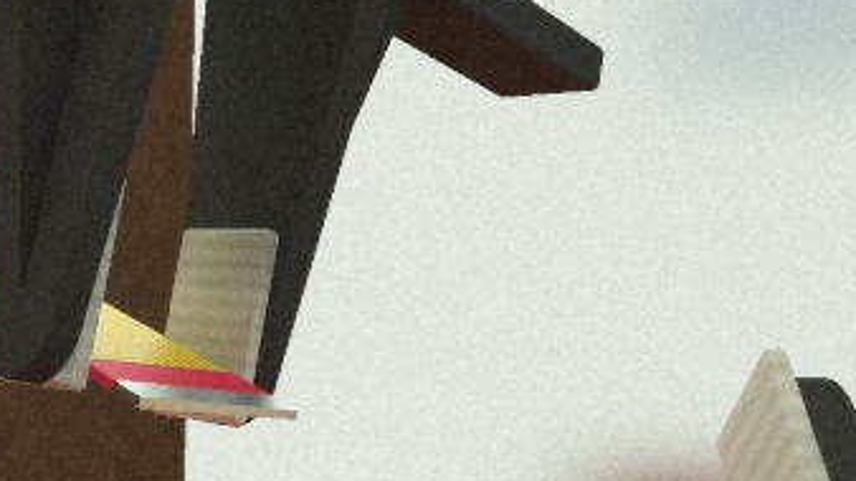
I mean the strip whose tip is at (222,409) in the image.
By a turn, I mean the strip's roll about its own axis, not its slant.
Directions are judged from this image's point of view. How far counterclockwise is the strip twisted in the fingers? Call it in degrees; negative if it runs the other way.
+6
